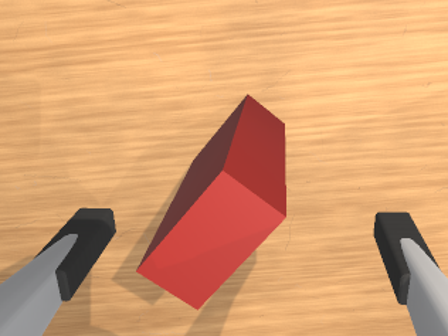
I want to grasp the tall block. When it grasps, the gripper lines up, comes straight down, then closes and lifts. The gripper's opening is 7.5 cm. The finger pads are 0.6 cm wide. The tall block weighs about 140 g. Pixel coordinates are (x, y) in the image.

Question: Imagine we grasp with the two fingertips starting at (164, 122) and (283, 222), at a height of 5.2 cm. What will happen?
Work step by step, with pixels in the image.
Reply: Way in: clear.
The fingers overlap it by 5.7 cm from their tips.
Width at the pads: 2.7 cm
Once gripped, the pads press on it head-on.
Weight: about 140 g
Center of mass: (227, 180), 0.1 cm horizontally from the middle of where it's gripped
The pads can hold that.
Answer: It's held firmly, and lifts cleanly.
